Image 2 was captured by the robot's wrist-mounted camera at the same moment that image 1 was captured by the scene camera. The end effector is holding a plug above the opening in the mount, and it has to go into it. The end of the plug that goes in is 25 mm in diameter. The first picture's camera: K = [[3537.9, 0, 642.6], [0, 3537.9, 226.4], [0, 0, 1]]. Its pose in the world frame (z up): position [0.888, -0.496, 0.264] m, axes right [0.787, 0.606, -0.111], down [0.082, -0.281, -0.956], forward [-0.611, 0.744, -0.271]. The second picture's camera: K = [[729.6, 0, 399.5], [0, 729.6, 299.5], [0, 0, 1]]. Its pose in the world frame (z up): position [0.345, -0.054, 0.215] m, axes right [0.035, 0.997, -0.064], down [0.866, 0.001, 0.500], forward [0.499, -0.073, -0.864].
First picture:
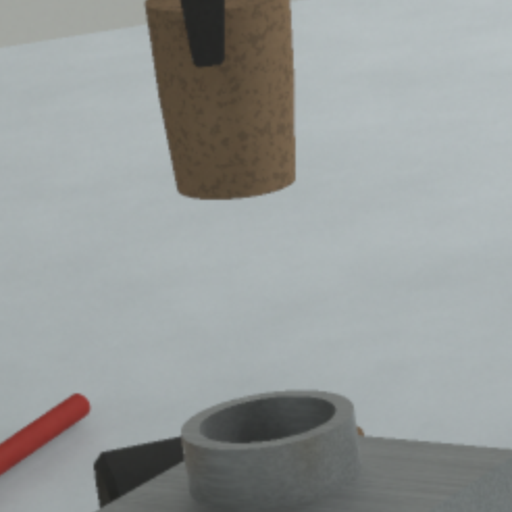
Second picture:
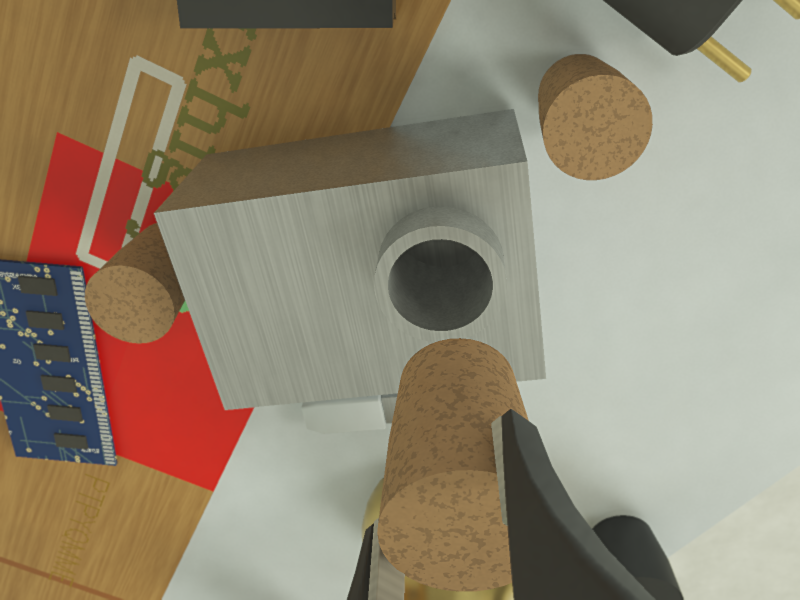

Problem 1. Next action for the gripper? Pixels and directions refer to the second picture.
Shift the plug 4.0 mm left and 3.2 mm away from the camera. Then slide it straight in.
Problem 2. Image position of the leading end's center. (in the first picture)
(236,184)
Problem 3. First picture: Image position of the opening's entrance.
(267,419)
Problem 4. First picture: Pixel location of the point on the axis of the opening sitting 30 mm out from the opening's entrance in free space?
(244,266)
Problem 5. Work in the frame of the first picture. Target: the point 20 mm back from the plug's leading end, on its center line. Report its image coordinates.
(225,79)
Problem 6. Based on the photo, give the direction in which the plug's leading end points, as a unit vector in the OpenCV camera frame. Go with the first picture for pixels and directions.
[0.07, 0.96, 0.27]
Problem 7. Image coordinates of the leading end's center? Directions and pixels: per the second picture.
(457,385)
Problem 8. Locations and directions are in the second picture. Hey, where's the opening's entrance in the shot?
(440,286)
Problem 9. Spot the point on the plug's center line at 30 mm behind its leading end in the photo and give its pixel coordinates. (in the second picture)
(464,506)
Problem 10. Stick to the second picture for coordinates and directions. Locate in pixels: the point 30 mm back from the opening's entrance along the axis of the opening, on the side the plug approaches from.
(437,356)
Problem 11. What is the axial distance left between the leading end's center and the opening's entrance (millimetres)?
44.4 mm
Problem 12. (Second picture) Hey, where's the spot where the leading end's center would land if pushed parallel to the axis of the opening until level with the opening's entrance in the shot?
(456,275)
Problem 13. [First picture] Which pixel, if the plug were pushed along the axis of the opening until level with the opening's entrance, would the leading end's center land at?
(269,410)
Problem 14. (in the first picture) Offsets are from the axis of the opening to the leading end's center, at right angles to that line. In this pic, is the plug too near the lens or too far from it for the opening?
Too far
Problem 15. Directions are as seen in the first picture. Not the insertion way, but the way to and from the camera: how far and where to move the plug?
5.1 mm closer to the camera
